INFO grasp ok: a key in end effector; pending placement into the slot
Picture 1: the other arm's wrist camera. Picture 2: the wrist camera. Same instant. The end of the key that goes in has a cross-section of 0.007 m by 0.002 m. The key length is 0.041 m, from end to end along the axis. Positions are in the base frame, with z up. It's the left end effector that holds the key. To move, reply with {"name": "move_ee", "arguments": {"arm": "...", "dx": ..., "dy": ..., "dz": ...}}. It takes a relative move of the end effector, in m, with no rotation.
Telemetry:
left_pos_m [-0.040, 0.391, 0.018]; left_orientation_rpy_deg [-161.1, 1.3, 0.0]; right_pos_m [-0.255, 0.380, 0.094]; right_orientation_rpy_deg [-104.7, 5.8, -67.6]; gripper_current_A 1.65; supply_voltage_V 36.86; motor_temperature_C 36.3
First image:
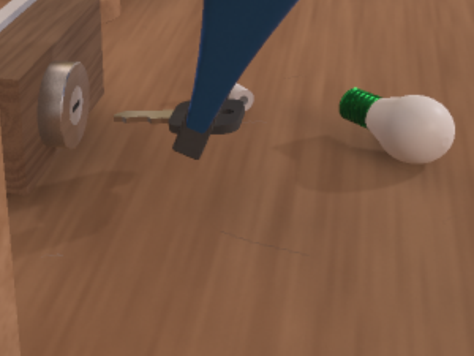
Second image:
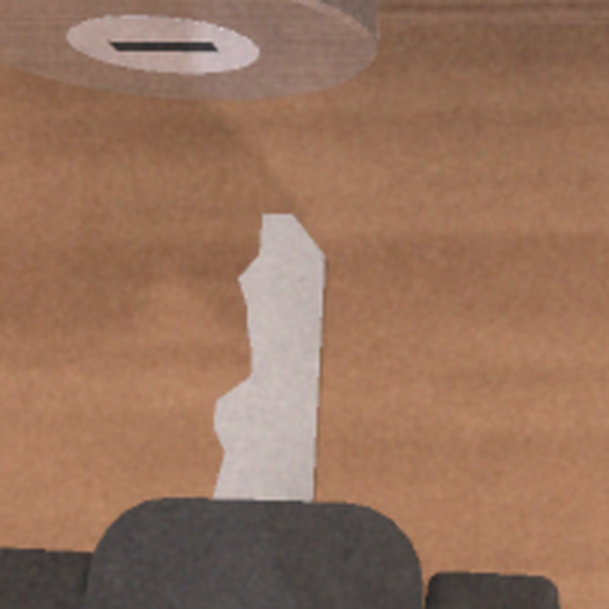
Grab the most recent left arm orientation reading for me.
[-161.1, 1.3, 0.0]
